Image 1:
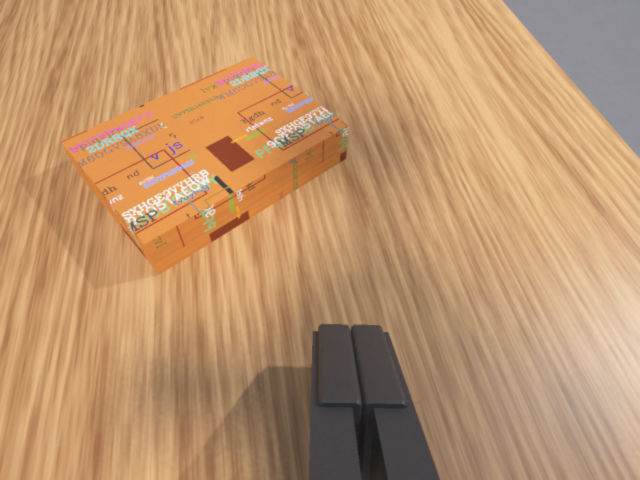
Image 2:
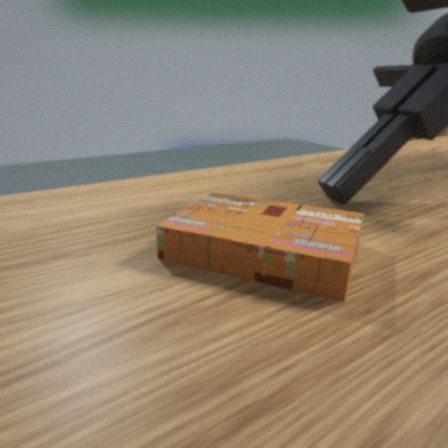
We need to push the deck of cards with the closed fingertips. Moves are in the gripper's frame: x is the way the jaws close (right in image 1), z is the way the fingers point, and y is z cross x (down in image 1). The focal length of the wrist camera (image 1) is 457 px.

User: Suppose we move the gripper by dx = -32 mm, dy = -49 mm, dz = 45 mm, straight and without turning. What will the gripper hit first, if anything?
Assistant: The deck of cards

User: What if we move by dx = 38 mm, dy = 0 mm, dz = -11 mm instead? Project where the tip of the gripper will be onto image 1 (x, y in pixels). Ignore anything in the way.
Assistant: (500, 379)
